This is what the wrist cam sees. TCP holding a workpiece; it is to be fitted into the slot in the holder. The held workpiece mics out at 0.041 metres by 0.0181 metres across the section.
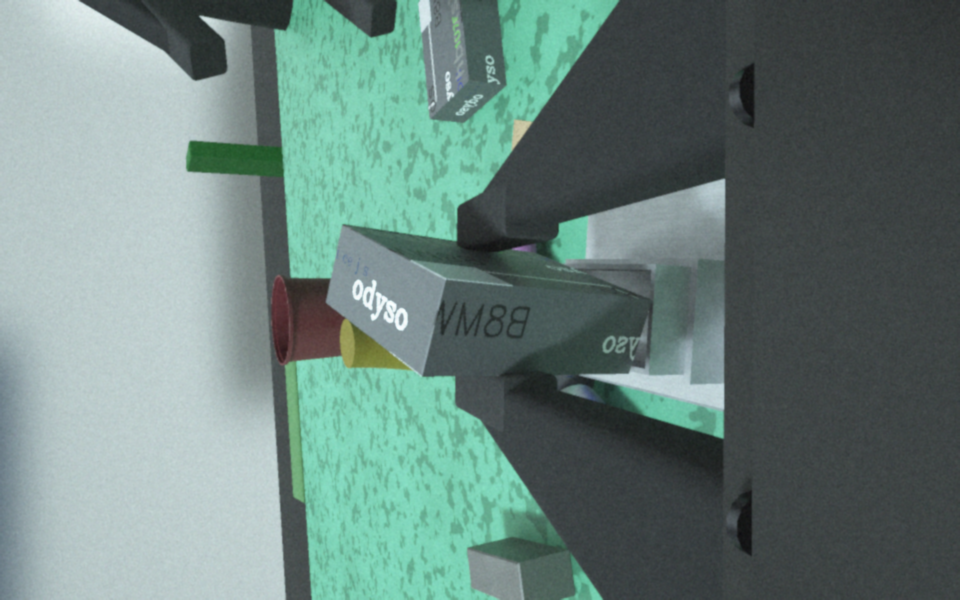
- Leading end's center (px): [578, 308]
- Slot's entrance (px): [586, 312]
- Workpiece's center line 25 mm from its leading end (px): [503, 302]
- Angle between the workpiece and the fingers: 68°
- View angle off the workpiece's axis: 42°
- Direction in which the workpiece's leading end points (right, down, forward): [0.77, 0.06, 0.63]
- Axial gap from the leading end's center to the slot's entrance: 0.0044 m
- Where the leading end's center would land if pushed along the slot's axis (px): [592, 308]
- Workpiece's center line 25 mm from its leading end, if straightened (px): [491, 305]
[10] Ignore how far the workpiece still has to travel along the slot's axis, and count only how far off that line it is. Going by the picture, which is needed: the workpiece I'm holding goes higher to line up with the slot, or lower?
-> lower
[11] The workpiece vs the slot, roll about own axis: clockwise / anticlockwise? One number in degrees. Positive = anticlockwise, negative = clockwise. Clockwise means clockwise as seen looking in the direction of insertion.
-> -15
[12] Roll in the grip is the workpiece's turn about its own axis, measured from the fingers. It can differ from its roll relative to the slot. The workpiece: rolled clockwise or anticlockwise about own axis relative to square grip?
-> Clockwise
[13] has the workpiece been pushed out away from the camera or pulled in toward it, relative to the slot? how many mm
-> pulled in toward the camera, 2.3 mm
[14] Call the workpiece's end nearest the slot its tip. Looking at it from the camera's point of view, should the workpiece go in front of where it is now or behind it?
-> behind
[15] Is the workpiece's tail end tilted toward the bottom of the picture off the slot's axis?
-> No
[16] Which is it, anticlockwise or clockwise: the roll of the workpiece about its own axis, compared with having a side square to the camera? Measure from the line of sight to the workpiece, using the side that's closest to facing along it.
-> Clockwise
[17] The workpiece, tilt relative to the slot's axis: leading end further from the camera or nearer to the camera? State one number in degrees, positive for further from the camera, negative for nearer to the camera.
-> 11
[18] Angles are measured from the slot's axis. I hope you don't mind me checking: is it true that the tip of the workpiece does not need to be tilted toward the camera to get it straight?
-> No
